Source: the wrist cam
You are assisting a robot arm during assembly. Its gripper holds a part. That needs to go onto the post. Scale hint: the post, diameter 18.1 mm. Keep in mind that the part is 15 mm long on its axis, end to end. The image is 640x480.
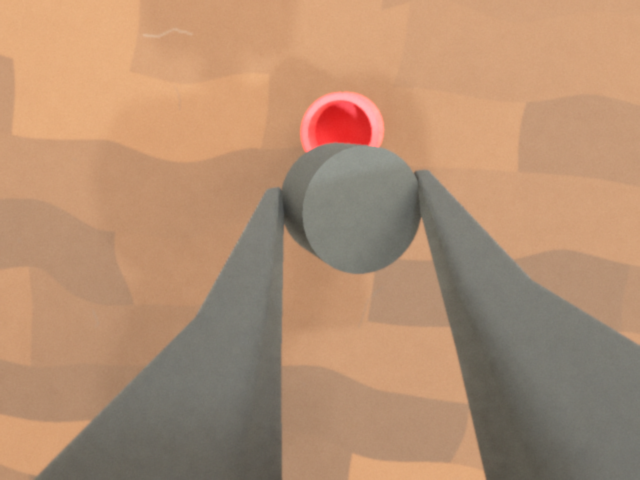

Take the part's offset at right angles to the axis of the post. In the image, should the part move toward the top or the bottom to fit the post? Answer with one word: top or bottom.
top
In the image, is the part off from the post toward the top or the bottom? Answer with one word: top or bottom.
bottom
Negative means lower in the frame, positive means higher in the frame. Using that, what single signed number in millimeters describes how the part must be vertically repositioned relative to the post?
+13 mm
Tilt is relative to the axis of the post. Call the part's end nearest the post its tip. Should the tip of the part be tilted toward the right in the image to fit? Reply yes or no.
yes
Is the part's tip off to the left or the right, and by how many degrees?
The left, 24°
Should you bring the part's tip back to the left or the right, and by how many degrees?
The right, 24°
